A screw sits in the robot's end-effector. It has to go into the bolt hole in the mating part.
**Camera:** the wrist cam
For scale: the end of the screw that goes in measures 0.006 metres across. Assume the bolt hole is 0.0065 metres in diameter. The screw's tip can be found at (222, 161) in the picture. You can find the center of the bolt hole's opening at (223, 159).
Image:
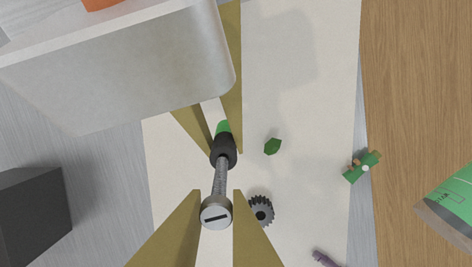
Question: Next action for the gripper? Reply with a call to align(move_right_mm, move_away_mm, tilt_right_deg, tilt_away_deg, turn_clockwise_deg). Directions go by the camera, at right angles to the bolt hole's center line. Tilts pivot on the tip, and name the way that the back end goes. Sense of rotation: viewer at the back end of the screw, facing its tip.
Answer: align(0.4, 3.6, 0, 0, 0)
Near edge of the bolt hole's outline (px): (223, 154)
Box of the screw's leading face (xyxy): [216, 156, 227, 166]
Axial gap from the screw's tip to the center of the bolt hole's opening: 9.9 mm
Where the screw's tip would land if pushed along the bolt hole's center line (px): (223, 153)
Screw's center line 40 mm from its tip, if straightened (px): (216, 216)
